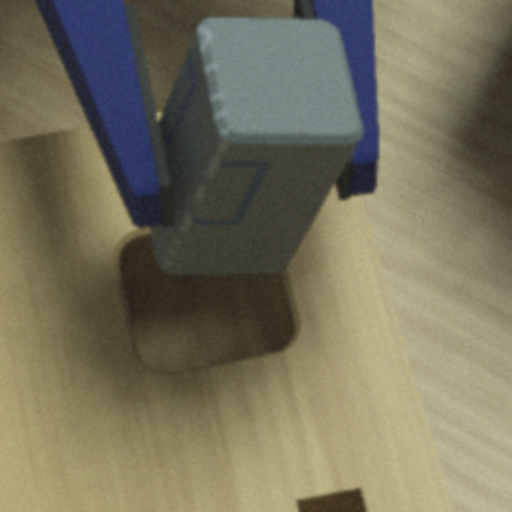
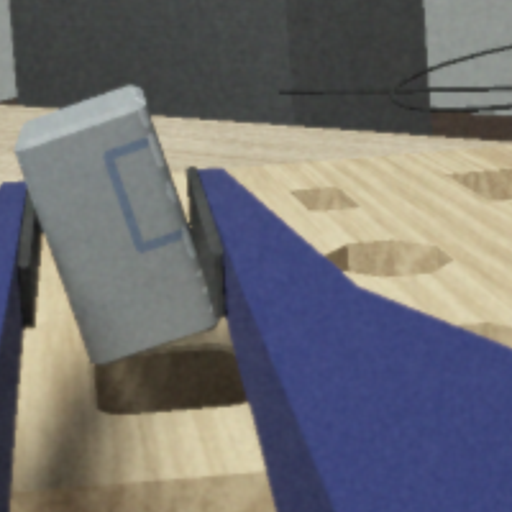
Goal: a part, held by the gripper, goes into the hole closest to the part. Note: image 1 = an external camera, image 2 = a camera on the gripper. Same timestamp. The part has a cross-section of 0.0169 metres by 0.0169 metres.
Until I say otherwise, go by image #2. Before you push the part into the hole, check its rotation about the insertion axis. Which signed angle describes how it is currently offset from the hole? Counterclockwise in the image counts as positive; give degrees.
-3°
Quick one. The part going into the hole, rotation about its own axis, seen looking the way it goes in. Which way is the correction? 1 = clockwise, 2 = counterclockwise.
2
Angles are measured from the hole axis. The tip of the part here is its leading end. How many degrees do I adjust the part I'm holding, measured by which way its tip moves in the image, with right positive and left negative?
-15°
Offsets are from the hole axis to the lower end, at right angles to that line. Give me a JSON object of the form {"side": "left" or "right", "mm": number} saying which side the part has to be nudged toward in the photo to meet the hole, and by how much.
{"side": "right", "mm": 1.4}
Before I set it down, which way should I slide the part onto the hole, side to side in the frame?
Right
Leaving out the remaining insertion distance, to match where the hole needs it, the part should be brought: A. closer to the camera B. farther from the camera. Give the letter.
B
